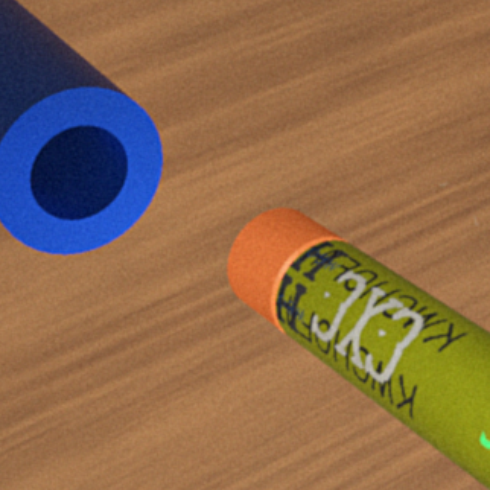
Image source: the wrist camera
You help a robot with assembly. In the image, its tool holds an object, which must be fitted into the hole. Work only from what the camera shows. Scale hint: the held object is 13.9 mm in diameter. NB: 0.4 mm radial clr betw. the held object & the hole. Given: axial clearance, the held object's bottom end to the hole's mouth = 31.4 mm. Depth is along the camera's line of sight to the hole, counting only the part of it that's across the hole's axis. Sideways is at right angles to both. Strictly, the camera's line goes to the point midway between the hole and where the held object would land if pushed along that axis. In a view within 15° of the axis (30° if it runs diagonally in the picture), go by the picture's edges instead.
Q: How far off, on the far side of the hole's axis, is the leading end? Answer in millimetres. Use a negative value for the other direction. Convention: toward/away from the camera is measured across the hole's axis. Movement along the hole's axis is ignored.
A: +8.1

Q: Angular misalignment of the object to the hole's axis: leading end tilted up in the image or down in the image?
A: Down

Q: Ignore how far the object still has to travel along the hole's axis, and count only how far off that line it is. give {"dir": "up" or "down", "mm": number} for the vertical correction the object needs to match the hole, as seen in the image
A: {"dir": "down", "mm": 9.6}

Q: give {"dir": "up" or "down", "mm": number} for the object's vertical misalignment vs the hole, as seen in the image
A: {"dir": "up", "mm": 9.6}
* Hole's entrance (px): x=80, y=173
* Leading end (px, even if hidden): x=269, y=254
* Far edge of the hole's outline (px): x=112, y=202
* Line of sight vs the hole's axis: 34.0°
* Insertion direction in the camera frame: [-0.58, -0.50, 0.64]
